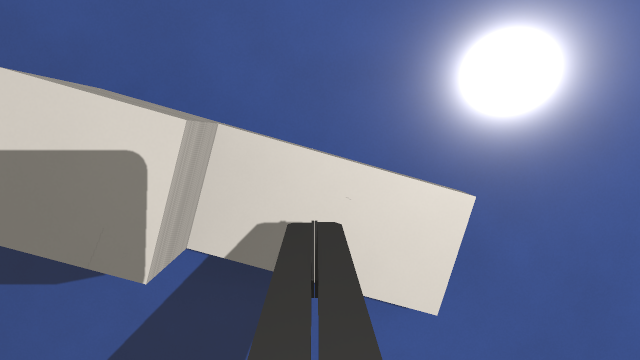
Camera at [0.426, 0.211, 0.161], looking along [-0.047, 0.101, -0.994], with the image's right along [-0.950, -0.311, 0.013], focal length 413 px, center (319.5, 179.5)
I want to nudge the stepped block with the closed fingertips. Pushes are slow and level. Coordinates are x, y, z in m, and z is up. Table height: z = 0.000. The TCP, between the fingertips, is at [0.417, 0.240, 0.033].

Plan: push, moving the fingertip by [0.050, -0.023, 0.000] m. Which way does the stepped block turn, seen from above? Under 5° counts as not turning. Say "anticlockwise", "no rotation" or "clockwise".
anticlockwise
